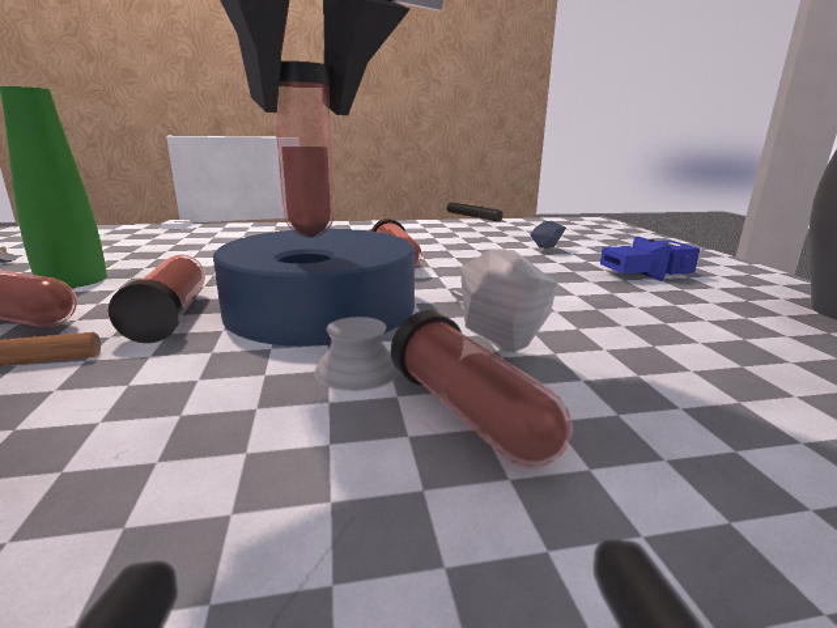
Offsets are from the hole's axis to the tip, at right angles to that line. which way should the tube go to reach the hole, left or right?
left
